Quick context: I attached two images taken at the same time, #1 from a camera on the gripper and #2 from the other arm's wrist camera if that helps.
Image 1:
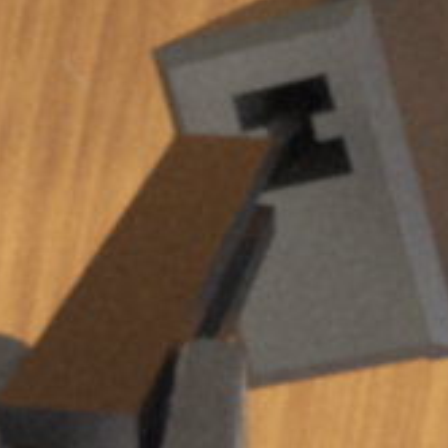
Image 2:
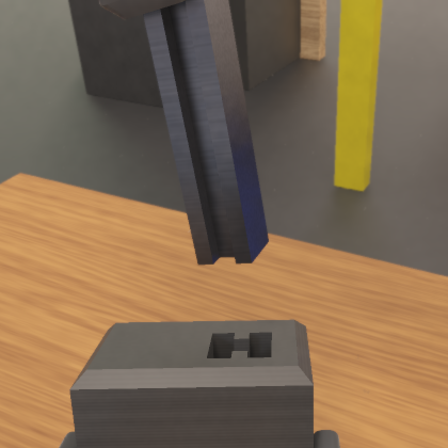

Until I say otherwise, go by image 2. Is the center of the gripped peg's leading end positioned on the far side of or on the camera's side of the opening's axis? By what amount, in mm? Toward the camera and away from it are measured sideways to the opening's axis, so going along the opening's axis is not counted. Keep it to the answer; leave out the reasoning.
far side, 2 mm

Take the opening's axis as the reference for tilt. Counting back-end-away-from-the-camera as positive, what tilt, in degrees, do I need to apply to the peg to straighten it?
5 degrees

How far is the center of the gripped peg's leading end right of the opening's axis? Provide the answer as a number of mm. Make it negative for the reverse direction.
0

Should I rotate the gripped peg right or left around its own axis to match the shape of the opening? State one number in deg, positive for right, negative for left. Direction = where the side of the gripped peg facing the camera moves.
17

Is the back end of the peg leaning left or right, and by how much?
Left, 8°

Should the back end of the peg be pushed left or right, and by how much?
Right, 8°

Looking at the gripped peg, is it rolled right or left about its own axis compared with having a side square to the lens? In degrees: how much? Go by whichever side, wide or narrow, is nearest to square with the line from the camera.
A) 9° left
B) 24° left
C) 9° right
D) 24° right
B
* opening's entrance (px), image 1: (291, 134)
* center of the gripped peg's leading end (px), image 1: (226, 182)
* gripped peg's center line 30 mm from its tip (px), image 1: (124, 370)
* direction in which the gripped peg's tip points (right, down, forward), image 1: [0.15, -0.22, 0.96]
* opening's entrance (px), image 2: (240, 344)
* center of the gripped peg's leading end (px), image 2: (234, 252)
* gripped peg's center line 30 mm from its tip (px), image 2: (187, 12)
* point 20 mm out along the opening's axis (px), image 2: (235, 200)
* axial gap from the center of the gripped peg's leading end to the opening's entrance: 13 mm
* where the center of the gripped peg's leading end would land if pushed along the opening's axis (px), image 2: (237, 340)
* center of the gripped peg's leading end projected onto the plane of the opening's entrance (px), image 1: (275, 144)
